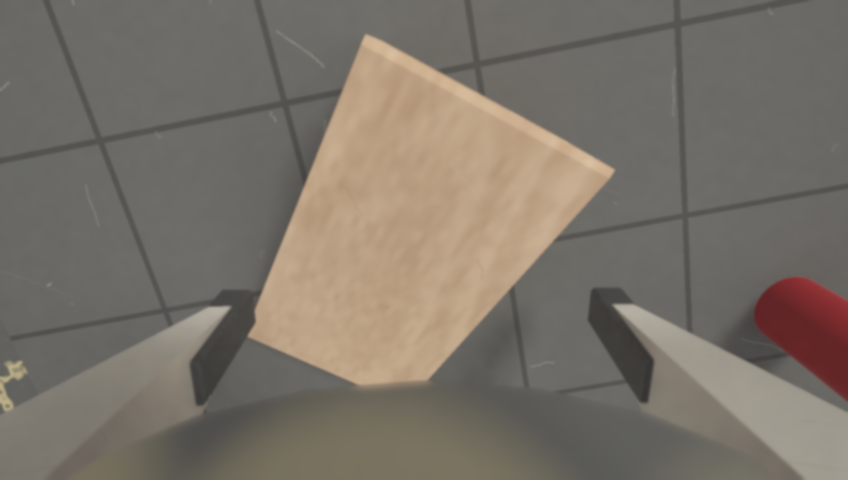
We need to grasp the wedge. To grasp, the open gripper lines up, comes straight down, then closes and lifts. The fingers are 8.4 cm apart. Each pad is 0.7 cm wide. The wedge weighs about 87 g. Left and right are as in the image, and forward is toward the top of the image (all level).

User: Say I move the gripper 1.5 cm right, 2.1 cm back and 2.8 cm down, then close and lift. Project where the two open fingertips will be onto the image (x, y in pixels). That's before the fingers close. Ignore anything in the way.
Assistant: [335, 328] and [604, 327]

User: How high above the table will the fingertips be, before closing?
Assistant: 0.6 cm

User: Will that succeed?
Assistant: No

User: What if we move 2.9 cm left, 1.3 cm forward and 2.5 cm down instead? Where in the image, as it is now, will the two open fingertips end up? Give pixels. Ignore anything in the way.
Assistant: [176, 226] and [467, 224]

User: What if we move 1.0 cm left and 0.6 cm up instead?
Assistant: [206, 317] and [554, 315]

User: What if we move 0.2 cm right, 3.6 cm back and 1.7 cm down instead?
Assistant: [289, 388] and [566, 387]

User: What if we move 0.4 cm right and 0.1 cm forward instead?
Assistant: [268, 304] and [602, 303]

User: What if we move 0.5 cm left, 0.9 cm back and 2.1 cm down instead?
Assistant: [262, 303] and [547, 301]

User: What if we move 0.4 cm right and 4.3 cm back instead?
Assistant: [285, 446] and [588, 445]

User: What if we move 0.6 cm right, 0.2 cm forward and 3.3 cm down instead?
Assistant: [303, 255] and [575, 253]
